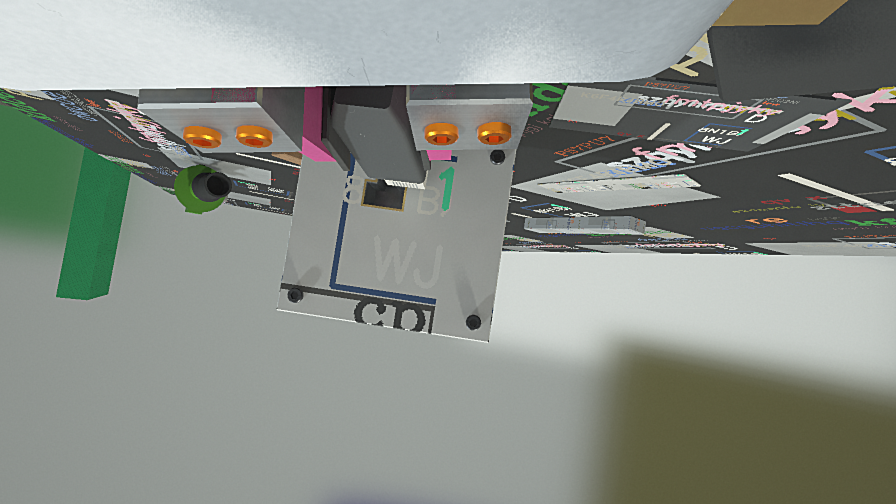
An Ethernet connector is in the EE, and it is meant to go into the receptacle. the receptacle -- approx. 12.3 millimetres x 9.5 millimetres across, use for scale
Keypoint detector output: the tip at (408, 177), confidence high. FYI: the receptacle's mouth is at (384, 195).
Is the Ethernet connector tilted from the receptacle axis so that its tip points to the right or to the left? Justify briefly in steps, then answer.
Tip at (408, 177)
30 mm back along its center line: (387, 132)
If it were straight, that would be at (393, 148)
The difference has a component of 5.5 px to the left
At about 4.18 px/mm, that's 5.5 / 4.18 = 1.3 mm
Its rear end leans asin(1.3 / 30) = 2° that way, so its tip points to the right
Answer: Right

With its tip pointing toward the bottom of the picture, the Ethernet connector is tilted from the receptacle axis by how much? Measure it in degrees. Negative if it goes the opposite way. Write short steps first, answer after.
Tip at (408, 177)
30 mm back along its center line: (387, 132)
If it were straight, that would be at (393, 148)
The difference has a component of 16.5 px toward the top of the picture
At about 4.14 px/mm, that's 16.5 / 4.14 = 4.0 mm
Its rear end leans asin(4.0 / 30) = 8° that way, so its tip points toward the bottom of the picture
Answer: +8

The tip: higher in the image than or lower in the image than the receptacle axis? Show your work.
Tip at (408, 177), receptacle at (384, 195)
Gap along the axis ≈ 3.3 mm
Pushed straight in, it lands at (409, 179)
Its miss has a component of 15.8 px toward the top of the picture
Scale that way ≈ 3.18 px/mm
Offset = 15.8 / 3.18 = 5.0 mm
Answer: Higher

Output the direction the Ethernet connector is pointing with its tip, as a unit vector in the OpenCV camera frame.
[0.08, 0.19, 0.98]
